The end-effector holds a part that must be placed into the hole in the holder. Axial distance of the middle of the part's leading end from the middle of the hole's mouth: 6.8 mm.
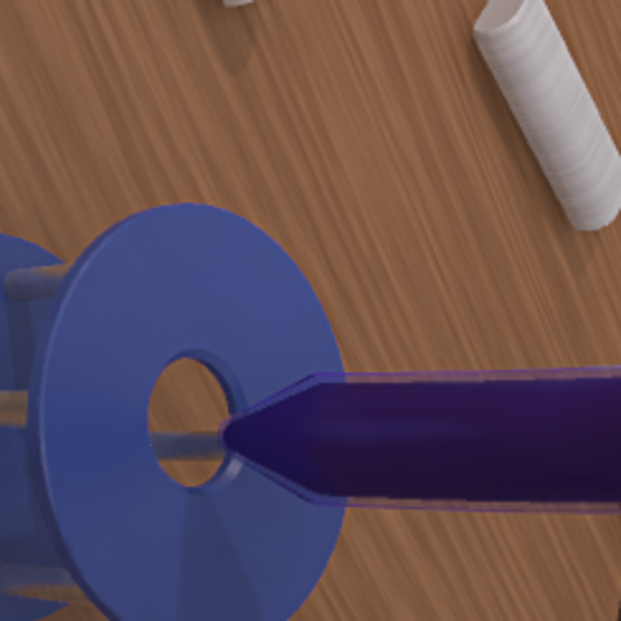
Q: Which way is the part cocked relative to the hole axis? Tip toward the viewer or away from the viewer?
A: Toward
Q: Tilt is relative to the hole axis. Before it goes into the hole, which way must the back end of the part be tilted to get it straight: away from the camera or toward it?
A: The back end must be tilted 3° toward the camera.
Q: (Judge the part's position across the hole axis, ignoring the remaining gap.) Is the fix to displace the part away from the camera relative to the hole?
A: Yes
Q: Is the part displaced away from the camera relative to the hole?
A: No
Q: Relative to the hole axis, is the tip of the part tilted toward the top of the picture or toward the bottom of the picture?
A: Up
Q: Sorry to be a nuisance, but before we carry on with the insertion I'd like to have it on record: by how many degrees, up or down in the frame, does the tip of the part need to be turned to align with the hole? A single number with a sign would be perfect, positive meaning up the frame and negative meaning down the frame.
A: -3°
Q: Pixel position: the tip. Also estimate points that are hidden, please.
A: (226, 436)
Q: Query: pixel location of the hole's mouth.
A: (200, 422)
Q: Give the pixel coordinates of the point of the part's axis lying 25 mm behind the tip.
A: (387, 440)
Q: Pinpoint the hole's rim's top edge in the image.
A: (197, 357)
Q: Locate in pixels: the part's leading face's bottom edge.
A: (227, 452)
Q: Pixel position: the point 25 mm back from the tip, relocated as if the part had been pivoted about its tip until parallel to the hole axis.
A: (381, 431)
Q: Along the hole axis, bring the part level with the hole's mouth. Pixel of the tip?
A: (189, 436)
